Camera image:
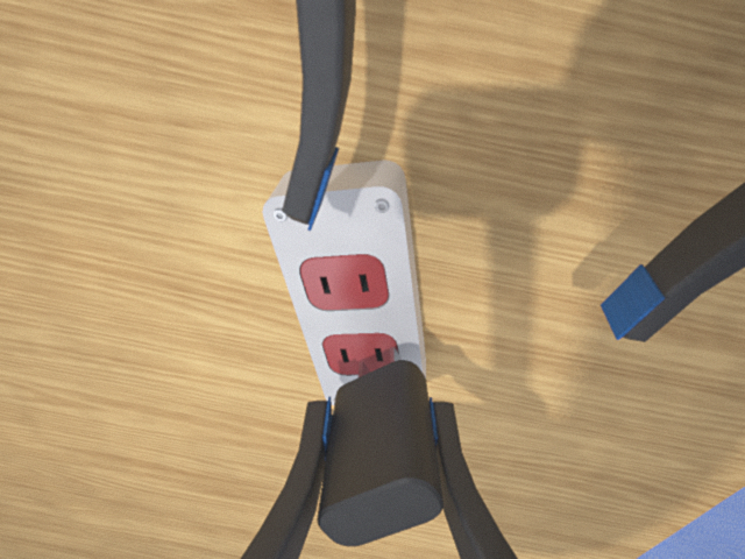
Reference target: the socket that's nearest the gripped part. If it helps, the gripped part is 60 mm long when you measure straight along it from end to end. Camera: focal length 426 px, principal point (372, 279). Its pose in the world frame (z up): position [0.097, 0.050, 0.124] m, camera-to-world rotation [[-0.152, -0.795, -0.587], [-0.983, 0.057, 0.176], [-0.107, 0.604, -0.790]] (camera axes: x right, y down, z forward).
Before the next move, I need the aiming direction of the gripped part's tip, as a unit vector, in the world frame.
[-0.19, 0.11, -0.98]

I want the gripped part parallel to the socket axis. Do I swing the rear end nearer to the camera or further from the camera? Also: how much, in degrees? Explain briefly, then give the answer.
Tip at (380, 360)
50 mm back along its center line: (379, 479)
If it were straight, that would be at (363, 501)
The difference has a component of 19.7 px nearer to the camera
At about 1.88 px/mm, that's 19.7 / 1.88 = 10.5 mm
Its rear end leans asin(10.5 / 50) = 12° that way, so its tip points further from the camera
=> 12° further

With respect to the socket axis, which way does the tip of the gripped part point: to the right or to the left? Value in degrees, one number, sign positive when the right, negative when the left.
-3

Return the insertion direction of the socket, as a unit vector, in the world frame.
[0.00, 0.00, -1.00]

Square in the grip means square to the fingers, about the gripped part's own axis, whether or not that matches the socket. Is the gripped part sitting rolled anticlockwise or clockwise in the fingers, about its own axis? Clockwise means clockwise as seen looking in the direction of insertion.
anticlockwise

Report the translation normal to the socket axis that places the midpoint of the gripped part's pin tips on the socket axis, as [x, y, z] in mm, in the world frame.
[1.2, 7.0, 0.0]

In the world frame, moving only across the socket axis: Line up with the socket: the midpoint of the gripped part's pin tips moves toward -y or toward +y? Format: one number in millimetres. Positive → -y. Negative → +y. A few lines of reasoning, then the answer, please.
Move to the right ≈ -7.1 mm, along [-0.25, -0.97, 0.00]
Move further from the camera ≈ 0.6 mm, along [-0.97, 0.25, 0.00]
y: -7.1 × -0.97 + 0.6 × 0.25 = 7.0 mm
=> -7.0

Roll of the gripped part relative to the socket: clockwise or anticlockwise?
anticlockwise

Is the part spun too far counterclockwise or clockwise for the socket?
Counterclockwise

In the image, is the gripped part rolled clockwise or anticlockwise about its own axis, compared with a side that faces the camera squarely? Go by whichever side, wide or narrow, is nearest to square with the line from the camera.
anticlockwise
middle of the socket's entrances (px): (361, 355)
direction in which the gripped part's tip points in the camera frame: [0.02, -0.43, 0.90]
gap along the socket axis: 1.6 mm
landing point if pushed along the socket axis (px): (381, 357)
